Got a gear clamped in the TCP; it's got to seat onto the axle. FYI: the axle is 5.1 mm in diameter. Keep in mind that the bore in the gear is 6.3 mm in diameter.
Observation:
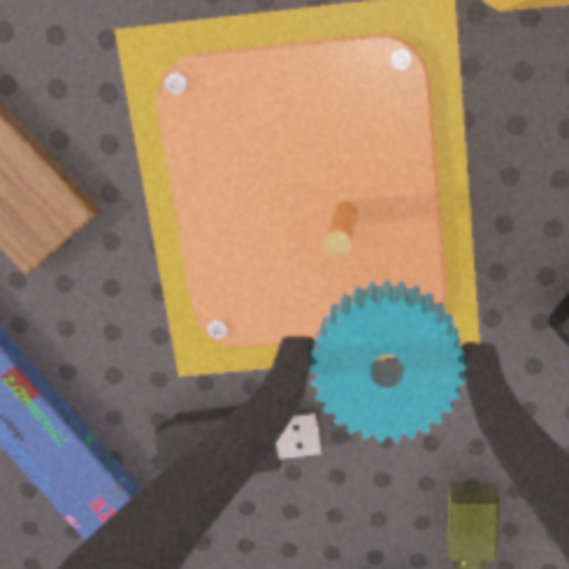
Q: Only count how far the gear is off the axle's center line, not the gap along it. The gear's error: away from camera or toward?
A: Away from the camera.
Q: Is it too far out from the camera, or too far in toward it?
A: Too far out from the camera, 19.3 mm.
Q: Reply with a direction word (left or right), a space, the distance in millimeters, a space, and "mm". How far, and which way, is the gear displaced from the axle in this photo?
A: right 12.1 mm
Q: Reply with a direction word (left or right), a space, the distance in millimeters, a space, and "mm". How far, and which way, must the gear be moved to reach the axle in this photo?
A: left 12.1 mm
